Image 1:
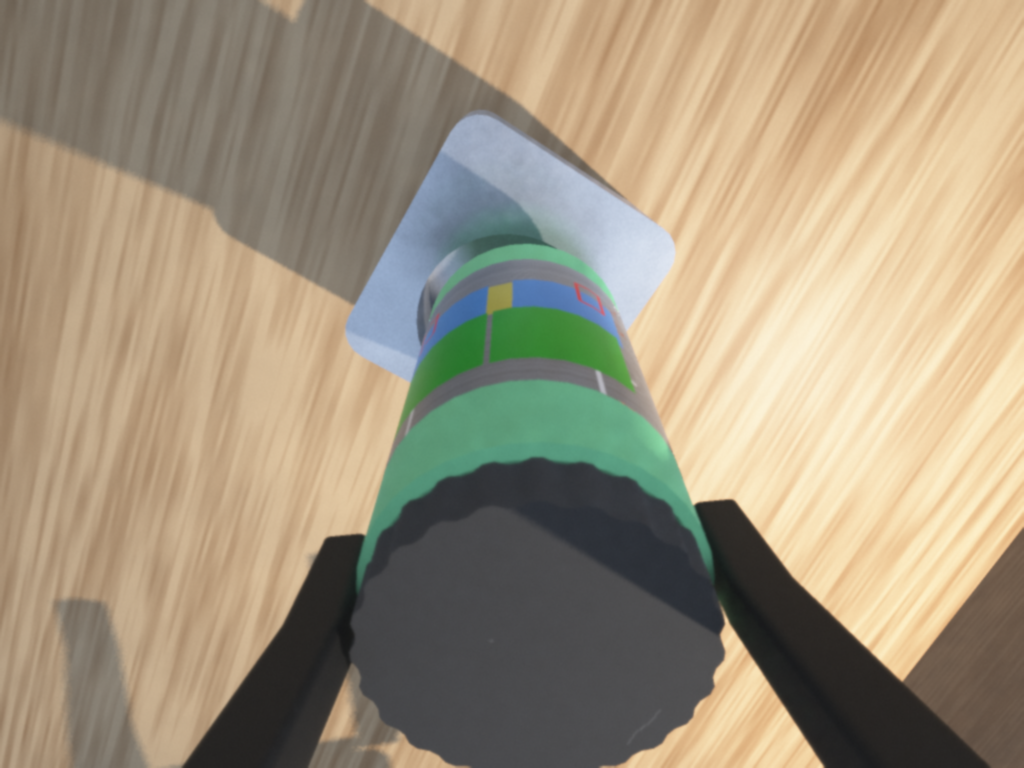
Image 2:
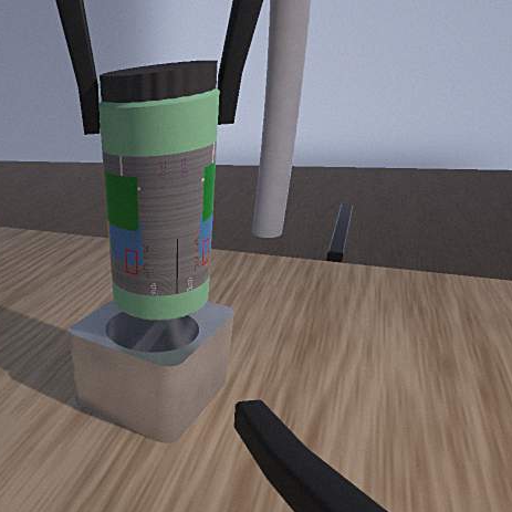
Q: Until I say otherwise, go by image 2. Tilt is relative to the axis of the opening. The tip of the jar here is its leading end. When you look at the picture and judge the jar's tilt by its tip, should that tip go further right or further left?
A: The tip should go further left.
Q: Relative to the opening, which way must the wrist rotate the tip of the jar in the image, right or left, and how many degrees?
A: Left, 1.7 degrees
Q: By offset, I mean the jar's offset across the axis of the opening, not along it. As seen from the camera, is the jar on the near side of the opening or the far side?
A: far
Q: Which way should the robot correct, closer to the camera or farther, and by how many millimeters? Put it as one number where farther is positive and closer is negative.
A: -2.8 mm
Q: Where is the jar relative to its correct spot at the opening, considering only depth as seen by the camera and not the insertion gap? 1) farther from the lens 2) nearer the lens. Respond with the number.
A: 1
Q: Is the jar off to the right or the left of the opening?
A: It's off to the right.
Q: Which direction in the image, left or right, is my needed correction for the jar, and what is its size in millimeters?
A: Left, 5.5 mm
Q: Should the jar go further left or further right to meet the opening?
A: left
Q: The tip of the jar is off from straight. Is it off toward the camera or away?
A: away
